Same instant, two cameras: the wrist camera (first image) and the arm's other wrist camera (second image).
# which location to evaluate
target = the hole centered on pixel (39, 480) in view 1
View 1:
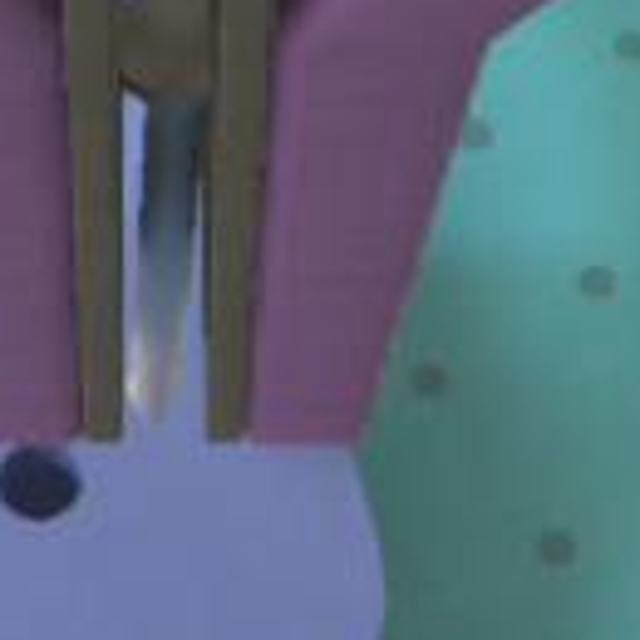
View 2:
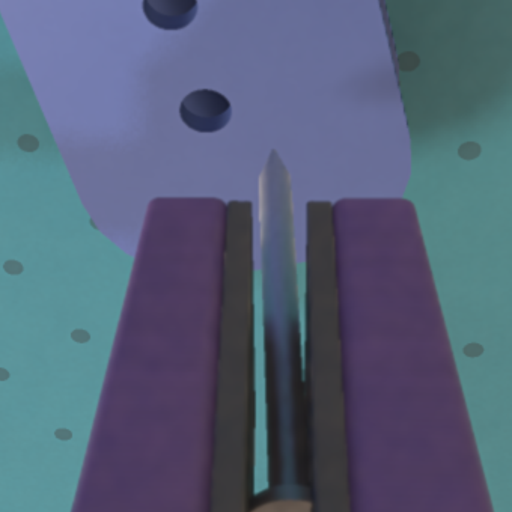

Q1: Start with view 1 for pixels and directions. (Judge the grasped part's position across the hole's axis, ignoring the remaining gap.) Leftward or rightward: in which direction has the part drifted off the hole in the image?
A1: Rightward
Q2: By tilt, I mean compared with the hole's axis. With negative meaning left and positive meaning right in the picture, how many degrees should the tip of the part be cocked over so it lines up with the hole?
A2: 2°
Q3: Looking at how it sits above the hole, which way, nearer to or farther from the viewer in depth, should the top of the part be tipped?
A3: Away from the viewer
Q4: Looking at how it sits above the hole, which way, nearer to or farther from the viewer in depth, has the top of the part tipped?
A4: Toward the viewer
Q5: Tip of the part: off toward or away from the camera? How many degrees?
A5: Away, 2°
